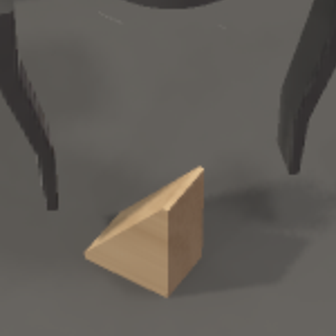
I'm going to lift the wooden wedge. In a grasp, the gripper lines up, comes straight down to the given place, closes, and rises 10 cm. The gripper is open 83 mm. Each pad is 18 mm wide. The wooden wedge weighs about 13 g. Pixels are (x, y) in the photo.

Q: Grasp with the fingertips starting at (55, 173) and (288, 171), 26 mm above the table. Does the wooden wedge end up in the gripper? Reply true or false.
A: false
